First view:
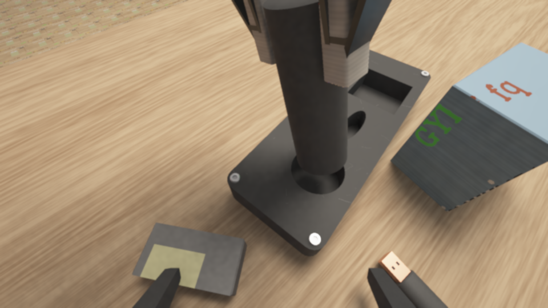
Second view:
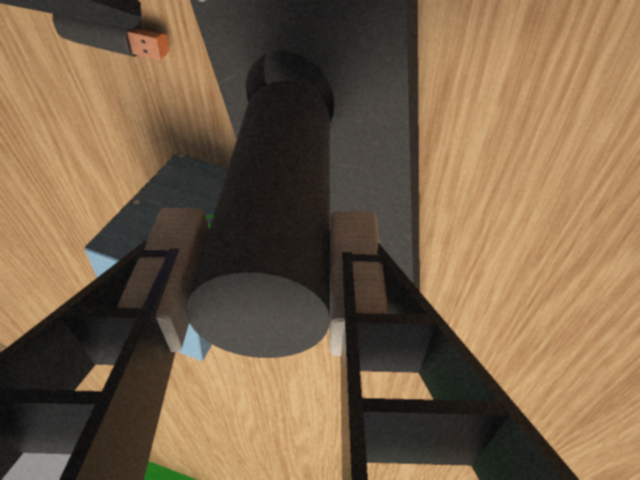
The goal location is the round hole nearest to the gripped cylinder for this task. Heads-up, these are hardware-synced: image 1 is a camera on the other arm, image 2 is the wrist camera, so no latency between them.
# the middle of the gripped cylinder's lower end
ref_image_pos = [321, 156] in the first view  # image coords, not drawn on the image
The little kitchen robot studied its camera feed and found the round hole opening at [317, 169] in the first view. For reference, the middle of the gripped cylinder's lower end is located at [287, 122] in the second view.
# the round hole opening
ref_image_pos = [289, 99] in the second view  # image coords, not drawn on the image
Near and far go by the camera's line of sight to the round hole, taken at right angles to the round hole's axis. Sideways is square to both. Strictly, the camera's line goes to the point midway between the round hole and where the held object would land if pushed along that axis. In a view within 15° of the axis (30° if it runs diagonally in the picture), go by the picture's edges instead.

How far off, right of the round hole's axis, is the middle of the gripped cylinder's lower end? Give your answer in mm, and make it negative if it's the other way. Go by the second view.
+4.0
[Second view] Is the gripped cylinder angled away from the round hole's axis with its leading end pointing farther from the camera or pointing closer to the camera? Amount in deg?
12° farther
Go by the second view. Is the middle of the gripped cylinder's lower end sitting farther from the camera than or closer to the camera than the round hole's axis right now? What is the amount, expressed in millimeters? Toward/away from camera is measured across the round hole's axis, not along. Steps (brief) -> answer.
The second view: leading end at [287, 122], round hole at [289, 99]
The first view: leading end at [321, 156], round hole at [317, 169]
Let g be the gap along the axis, d the offset away from the second view's camera, and s the offset to the right in the second view
s ≈ 4.0 mm
In the second view it looks 6.0 mm out along the axis: 0.57 g + 0.82 d - 0.02 s = 6.0
In the first view it looks -0.3 mm across the axis (right is positive): 0.88 d - 0.47 s = -0.3
Solving: g = 8.1 mm, d = 1.8 mm
So: 1.8 mm farther
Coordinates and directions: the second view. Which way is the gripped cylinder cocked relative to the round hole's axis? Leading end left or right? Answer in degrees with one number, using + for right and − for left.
-13
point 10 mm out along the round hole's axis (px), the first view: [320, 160]
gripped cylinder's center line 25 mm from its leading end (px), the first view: [317, 121]
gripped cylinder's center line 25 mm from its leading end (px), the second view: [281, 165]
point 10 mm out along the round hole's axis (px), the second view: [278, 113]
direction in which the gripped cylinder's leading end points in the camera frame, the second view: [0.03, -0.70, 0.72]
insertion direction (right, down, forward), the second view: [0.31, -0.69, 0.65]
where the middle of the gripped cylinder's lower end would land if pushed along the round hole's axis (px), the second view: [295, 110]
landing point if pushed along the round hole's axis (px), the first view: [319, 163]
